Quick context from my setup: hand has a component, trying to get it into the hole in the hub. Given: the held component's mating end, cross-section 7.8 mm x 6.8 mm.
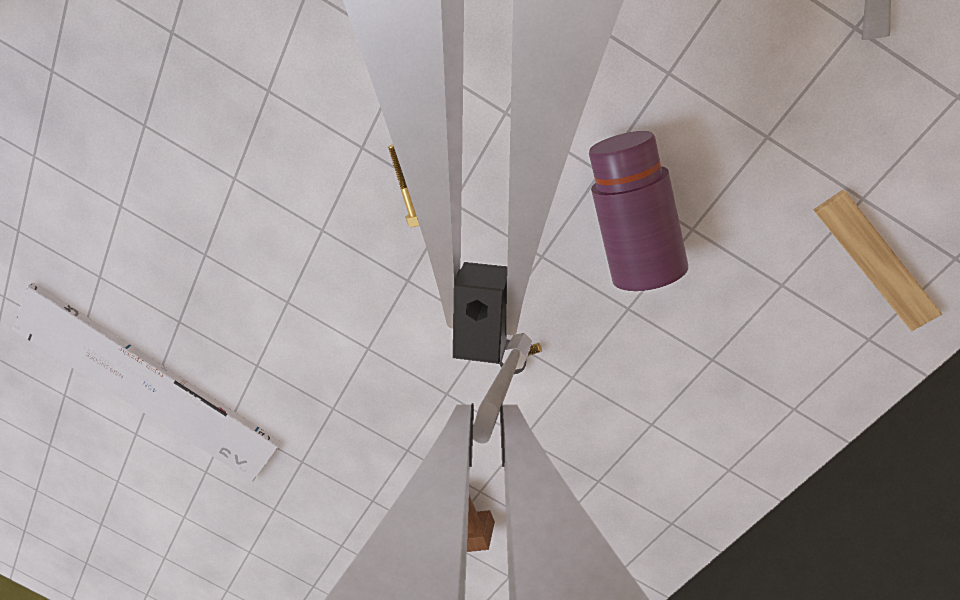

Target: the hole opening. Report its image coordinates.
(476,310)
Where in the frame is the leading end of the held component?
(521,342)
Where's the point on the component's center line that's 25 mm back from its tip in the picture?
(511,364)
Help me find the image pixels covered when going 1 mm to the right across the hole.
2.9
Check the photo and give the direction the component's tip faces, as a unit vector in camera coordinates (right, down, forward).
[0.18, -0.20, 0.96]
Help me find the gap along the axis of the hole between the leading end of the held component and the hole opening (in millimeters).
1.1
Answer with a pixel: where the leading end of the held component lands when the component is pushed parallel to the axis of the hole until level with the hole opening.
(521,341)
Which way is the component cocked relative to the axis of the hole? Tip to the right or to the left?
right
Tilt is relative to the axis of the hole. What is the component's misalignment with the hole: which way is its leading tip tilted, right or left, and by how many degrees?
Right, 4 degrees
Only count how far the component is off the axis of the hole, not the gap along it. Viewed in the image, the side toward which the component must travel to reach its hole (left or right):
Left
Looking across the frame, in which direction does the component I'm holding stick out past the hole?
To the right.
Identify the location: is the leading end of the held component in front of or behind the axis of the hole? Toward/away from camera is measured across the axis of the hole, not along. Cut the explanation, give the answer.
behind
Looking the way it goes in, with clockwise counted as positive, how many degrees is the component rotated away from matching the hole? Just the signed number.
+10
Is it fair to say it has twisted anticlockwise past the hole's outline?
No
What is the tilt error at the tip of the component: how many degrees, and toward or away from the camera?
15° away from the camera
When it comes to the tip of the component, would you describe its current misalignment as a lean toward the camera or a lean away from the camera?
Away
